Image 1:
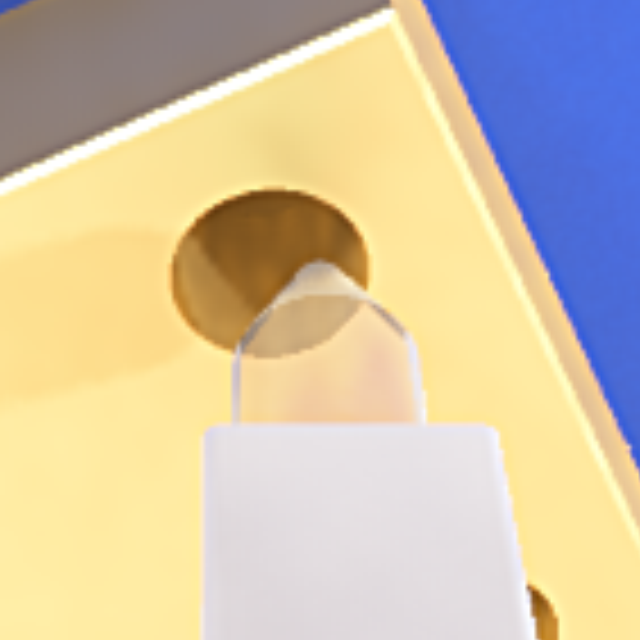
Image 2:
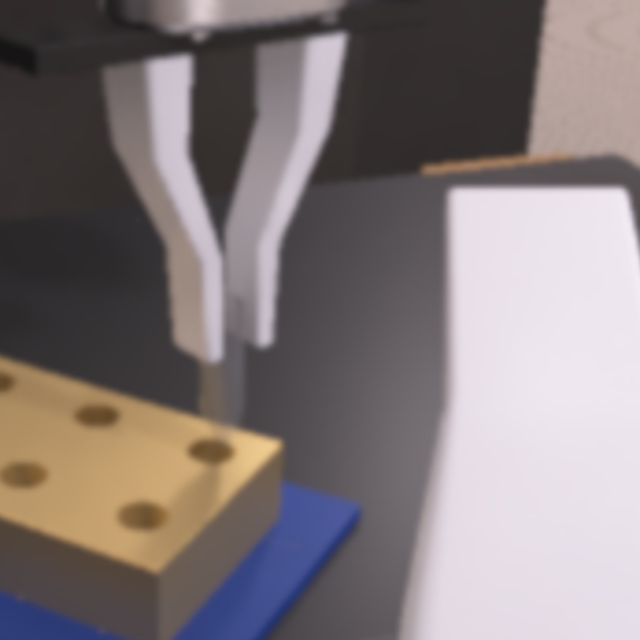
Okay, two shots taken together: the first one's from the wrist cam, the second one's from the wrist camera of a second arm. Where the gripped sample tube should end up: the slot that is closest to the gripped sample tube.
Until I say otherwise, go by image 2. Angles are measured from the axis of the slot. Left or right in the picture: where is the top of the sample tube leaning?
Left

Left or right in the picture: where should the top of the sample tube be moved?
Right

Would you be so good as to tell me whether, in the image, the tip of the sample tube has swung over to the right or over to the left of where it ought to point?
It has swung 2° over to the right.

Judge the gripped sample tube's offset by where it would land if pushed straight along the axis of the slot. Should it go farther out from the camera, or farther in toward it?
Farther out from the camera, 1.2 mm.

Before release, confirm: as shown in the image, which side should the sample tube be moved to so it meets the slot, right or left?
Left

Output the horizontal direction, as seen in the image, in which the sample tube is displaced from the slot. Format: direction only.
right

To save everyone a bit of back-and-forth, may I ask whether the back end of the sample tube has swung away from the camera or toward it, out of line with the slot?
Away
